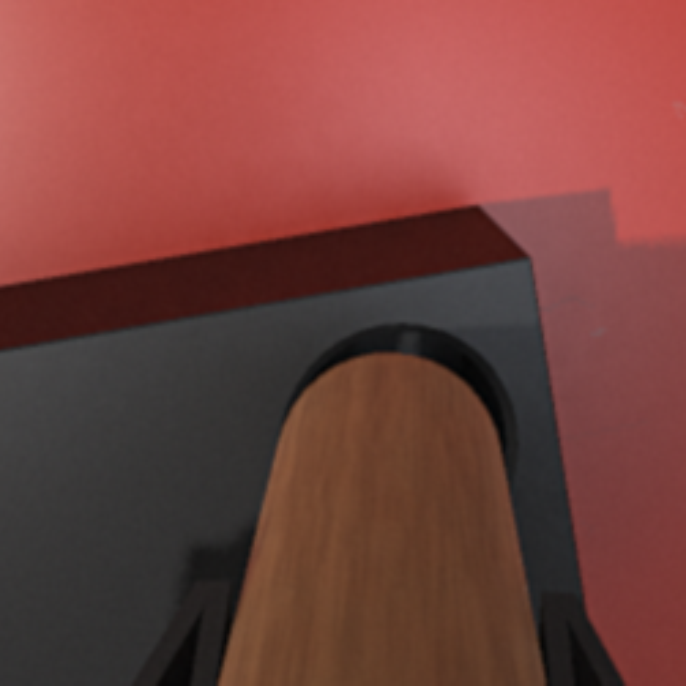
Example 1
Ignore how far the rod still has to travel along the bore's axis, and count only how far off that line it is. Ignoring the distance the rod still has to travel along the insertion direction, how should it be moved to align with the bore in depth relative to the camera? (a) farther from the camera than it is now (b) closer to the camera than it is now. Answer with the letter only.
a

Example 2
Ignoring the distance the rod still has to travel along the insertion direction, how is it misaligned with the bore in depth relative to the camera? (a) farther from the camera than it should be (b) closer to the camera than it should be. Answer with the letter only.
b

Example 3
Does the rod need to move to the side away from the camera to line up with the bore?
Yes

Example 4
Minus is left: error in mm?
-2.0 mm

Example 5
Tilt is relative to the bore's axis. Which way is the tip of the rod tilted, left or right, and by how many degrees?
Right, 5.8 degrees

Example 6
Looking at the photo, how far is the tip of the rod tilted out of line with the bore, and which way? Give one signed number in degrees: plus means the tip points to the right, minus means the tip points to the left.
5.8°

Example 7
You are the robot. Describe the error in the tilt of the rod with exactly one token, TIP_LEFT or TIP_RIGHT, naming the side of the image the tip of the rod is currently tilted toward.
TIP_RIGHT
